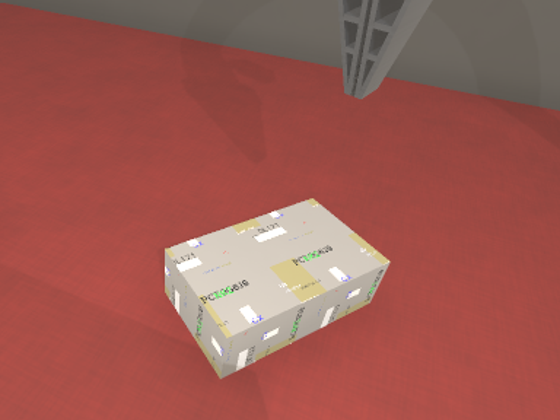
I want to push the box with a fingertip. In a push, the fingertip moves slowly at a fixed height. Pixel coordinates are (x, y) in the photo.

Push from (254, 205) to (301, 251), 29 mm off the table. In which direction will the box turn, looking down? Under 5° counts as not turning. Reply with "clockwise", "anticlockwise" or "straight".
clockwise
